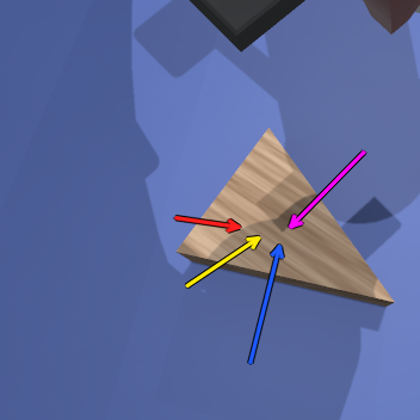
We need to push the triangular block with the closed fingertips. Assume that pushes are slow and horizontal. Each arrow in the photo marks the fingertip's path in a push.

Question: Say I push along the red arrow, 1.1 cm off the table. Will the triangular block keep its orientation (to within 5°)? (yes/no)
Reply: yes
